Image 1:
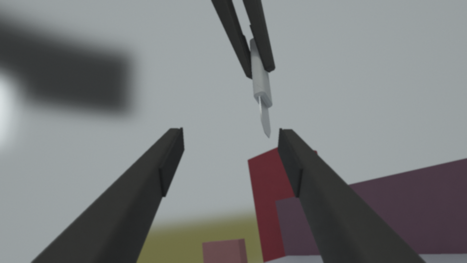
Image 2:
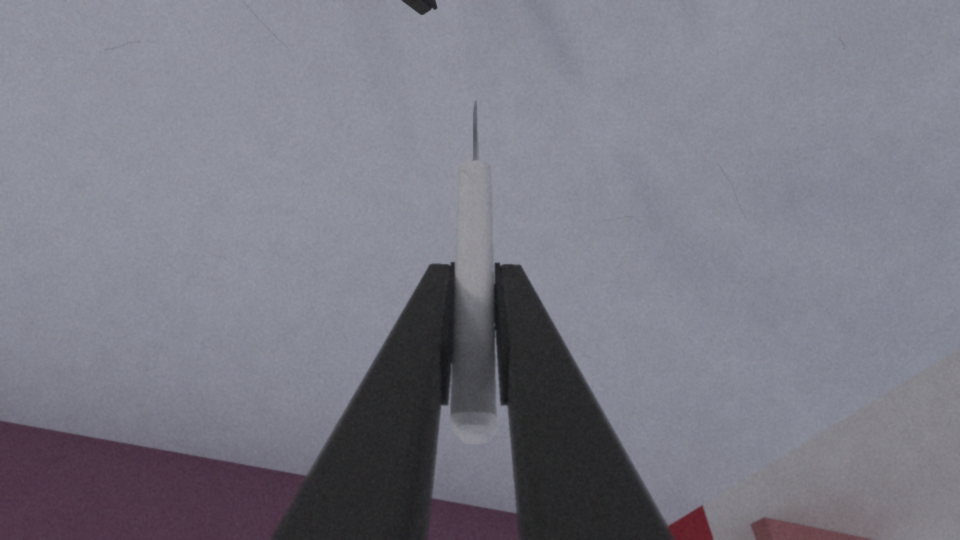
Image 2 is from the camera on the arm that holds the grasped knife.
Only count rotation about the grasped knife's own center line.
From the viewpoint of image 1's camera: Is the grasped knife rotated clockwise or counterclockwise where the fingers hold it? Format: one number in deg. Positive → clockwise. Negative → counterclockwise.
+2.4
